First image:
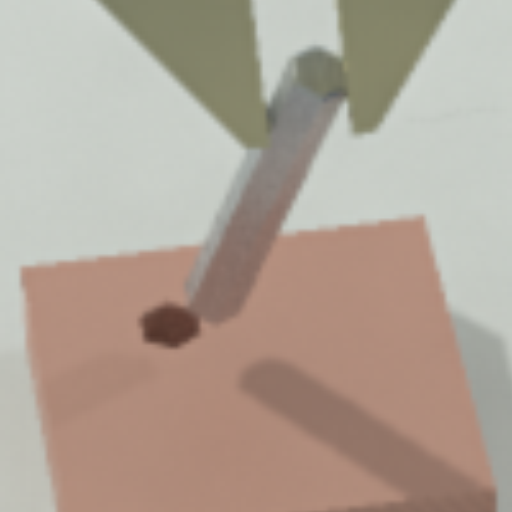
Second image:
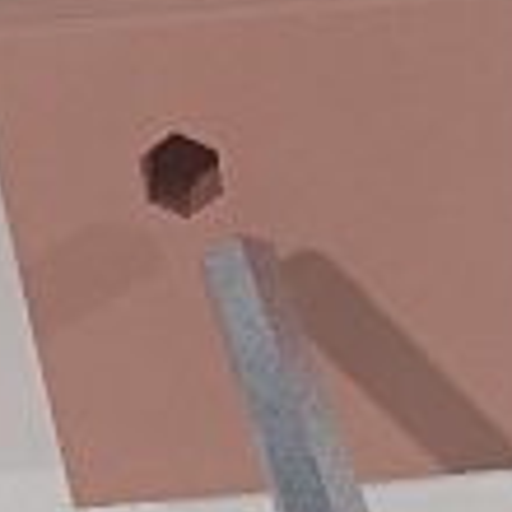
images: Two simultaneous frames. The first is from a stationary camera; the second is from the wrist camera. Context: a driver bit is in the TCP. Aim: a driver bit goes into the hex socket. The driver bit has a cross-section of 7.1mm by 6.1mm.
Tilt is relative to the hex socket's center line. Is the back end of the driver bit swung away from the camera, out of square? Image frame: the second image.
Yes
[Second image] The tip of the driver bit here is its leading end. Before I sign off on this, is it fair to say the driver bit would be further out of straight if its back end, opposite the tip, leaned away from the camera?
Yes
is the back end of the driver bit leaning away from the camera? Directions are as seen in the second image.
yes
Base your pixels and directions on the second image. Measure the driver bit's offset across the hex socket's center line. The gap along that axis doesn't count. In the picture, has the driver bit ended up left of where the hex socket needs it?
No
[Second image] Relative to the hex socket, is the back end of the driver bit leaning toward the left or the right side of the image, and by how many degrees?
Toward the right side, 14.5 degrees
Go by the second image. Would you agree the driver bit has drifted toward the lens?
No
